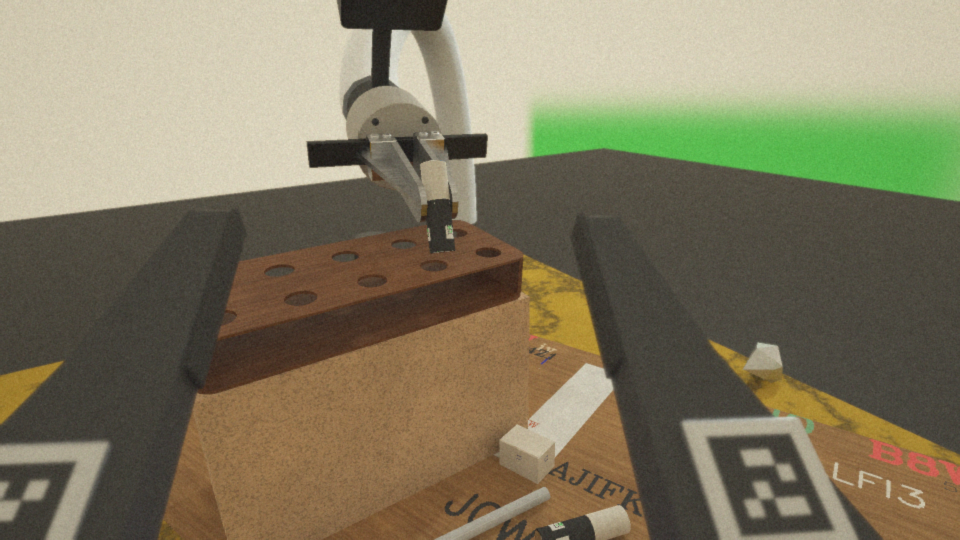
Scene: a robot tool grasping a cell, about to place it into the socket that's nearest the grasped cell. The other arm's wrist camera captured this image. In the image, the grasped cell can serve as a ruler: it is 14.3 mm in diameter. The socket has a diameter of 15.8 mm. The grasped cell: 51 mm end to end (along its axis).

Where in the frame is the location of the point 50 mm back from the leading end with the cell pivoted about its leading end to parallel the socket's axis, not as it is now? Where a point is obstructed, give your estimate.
(442, 163)
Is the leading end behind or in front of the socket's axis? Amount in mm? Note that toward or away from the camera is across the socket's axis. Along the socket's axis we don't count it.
In front, 2.8 mm
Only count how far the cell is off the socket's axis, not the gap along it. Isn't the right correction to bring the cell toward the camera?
No
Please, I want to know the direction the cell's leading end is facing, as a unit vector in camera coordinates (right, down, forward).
[0.11, 0.99, -0.01]
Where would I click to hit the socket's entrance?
(434, 265)
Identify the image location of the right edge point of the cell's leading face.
(455, 251)
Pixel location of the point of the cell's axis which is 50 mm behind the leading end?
(432, 163)
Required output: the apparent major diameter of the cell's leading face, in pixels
26 px
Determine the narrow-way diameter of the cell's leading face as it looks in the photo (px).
1 px
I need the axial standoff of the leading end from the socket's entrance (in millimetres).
9.2 mm
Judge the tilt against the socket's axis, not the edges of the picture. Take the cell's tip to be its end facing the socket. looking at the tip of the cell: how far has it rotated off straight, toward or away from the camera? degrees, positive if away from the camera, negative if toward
-26°
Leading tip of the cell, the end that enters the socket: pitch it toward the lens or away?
Away
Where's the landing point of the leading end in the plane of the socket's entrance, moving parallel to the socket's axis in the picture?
(442, 267)
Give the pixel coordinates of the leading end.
(442, 252)
